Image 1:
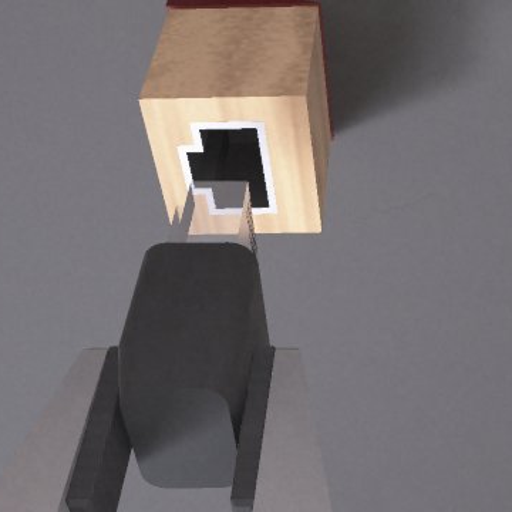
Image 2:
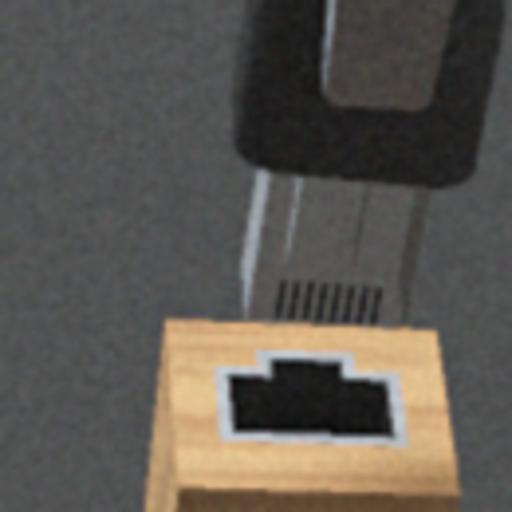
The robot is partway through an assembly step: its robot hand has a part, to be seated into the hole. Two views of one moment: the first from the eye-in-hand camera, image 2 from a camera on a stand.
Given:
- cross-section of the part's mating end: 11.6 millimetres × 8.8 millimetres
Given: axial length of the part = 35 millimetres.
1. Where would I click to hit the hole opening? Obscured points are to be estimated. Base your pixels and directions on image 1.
(235, 169)

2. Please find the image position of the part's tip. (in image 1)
(226, 220)

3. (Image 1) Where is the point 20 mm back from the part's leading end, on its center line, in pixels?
(203, 333)

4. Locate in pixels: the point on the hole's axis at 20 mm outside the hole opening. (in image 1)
(214, 274)

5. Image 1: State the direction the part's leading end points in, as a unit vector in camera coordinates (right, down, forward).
[-0.02, -0.71, 0.70]

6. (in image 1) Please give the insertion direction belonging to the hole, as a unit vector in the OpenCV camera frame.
[0.00, -0.74, 0.67]

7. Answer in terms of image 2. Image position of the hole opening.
(310, 406)

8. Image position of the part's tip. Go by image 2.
(322, 299)

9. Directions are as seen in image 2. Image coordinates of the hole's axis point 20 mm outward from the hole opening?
(339, 189)

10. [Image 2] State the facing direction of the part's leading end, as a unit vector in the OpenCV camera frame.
[-0.22, 0.79, 0.58]

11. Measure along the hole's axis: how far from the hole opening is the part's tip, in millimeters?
10.1 mm

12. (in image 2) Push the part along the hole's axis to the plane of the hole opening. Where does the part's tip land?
(307, 406)

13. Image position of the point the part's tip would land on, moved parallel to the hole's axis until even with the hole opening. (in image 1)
(236, 171)

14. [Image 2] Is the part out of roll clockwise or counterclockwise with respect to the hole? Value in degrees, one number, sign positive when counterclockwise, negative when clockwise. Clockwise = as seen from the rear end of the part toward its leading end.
-1

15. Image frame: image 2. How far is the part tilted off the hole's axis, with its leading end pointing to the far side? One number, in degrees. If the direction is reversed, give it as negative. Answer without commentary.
+1

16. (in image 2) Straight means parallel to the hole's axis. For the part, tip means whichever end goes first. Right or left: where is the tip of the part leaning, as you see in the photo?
left

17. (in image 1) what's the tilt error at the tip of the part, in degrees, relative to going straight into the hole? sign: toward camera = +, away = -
-2°

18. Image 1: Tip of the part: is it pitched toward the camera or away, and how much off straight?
Away, 2°
